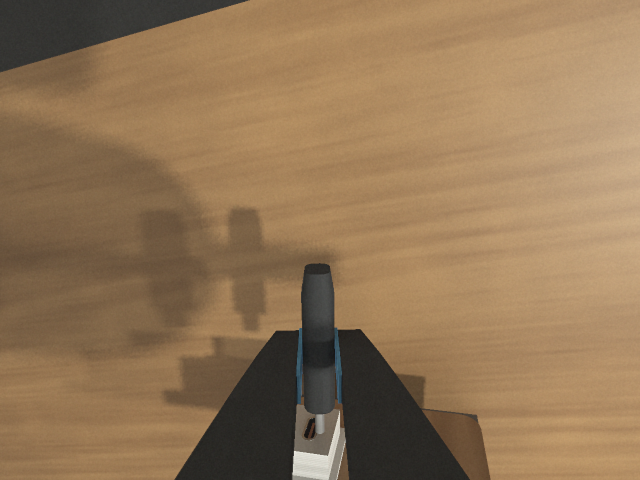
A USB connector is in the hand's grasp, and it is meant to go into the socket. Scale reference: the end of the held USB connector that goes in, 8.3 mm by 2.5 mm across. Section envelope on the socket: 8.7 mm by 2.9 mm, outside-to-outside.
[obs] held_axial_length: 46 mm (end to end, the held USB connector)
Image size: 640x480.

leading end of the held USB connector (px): (319, 424)
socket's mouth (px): (311, 428)
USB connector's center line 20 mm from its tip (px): (318, 360)
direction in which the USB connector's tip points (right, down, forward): [0.01, 0.96, 0.29]
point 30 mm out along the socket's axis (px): (309, 332)
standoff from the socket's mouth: 3.2 mm
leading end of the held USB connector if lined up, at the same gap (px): (311, 418)
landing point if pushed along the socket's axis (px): (320, 433)
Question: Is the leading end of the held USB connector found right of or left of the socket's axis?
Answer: right
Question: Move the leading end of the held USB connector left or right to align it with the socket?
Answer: left
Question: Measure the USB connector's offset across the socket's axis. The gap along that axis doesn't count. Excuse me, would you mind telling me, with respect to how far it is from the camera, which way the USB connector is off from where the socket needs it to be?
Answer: Too near the camera
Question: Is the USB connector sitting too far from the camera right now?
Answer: No
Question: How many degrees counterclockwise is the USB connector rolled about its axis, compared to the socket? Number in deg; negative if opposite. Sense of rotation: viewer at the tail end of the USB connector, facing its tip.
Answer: 13
